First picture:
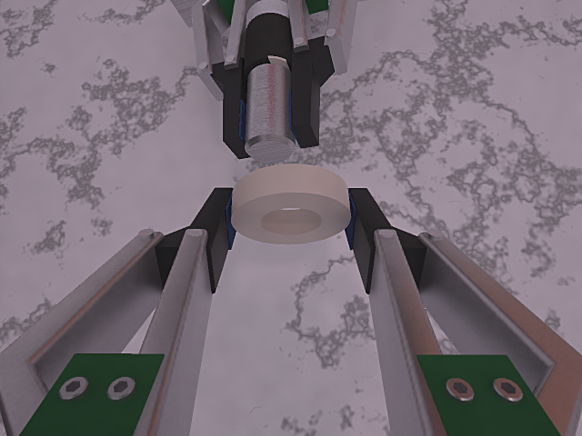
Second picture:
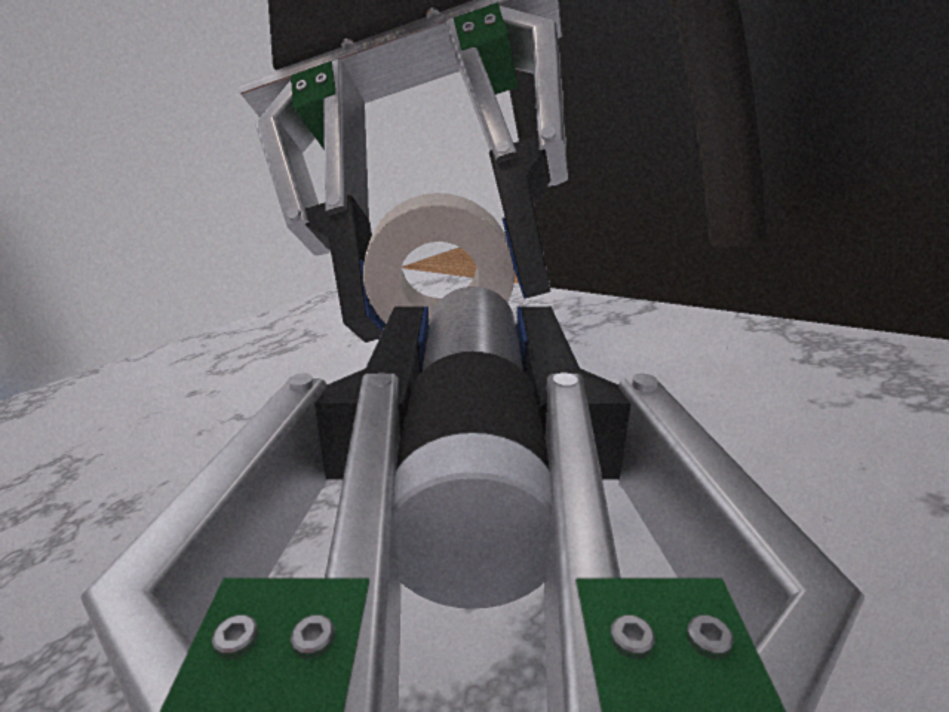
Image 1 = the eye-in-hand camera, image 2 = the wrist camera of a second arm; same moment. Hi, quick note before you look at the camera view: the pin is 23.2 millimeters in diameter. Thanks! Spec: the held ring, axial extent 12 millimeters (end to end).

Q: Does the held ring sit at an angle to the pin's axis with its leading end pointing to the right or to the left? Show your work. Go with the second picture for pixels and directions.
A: Leading end at [439, 279]
10 mm back along its center line: [439, 266]
If it were straight, that would be at [440, 268]
The difference has a component of 1.5 px to the left
At about 3.07 px/mm, that's 1.5 / 3.07 = 0.5 mm
Its back end leans asin(0.5 / 10) = 3° that way, so its leading end points to the right
Answer: right
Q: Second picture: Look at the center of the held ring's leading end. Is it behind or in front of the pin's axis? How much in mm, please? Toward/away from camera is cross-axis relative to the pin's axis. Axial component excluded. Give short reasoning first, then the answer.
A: The second picture: leading end at [439, 279], pin at [472, 323]
The first picture: leading end at [290, 196], pin at [270, 152]
Let g be the gap along the axis, d the offset away from the second picture's camera, and s the offset to the right in the second picture
s ≈ -10.6 mm
In the second picture it looks 13.6 mm out along the axis: 0.41 g - 0.91 d - 0.07 s = 13.6
In the first picture it looks 17.4 mm out along the axis: 0.85 g + 0.47 d + 0.22 s = 17.4
Solving: g = 24.8 mm, d = -2.9 mm
Answer: in front, 2.9 mm
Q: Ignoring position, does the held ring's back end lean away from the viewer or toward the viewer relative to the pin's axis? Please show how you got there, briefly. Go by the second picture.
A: Leading end at [439, 279]
10 mm back along its center line: [439, 266]
If it were straight, that would be at [440, 268]
The difference has a component of 2.2 px toward the viewer
At about 2.93 px/mm, that's 2.2 / 2.93 = 0.8 mm
Its back end leans asin(0.8 / 10) = 5° that way, so its leading end points away from the viewer
Answer: toward
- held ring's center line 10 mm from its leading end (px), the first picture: [291, 218]
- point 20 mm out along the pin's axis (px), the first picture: [269, 192]
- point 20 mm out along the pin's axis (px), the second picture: [472, 296]
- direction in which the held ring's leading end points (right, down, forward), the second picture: [0.04, 0.52, -0.85]
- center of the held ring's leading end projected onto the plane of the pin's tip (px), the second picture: [434, 310]
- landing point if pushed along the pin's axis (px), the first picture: [289, 144]
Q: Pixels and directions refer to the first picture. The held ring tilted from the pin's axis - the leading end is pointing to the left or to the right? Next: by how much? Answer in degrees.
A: left, 1°
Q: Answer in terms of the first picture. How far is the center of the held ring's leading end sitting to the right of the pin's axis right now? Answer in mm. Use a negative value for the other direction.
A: 8.6
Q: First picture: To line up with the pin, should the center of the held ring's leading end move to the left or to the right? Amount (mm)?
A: left, 8.6 mm
